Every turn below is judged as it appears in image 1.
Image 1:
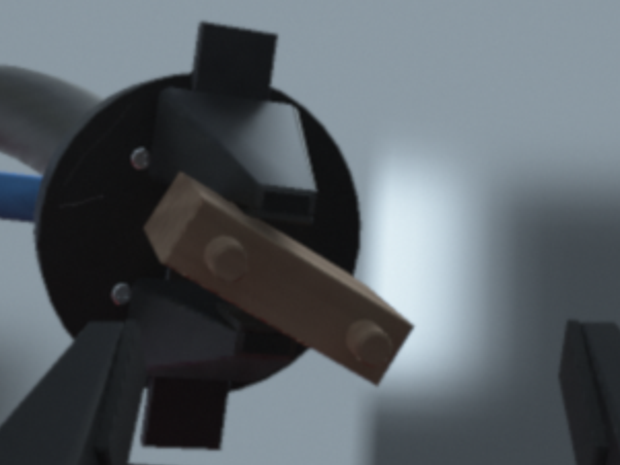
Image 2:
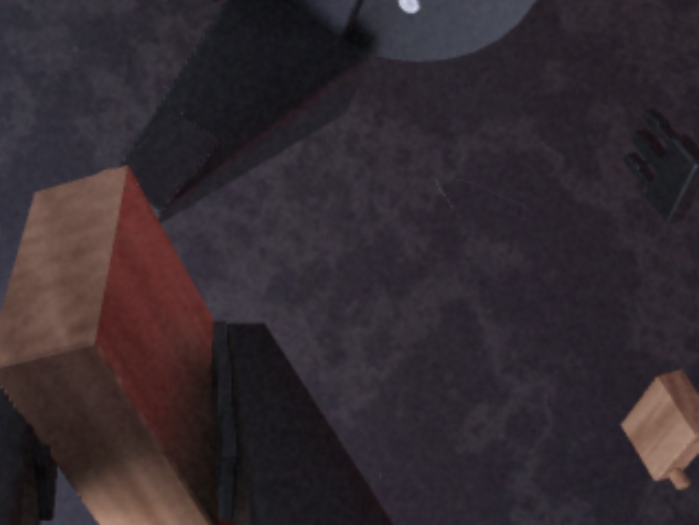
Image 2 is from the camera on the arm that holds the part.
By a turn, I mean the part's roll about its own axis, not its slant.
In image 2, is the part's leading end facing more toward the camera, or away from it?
away
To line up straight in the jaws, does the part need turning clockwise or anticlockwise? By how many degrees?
anticlockwise, 24°
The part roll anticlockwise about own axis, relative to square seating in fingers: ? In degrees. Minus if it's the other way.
-24
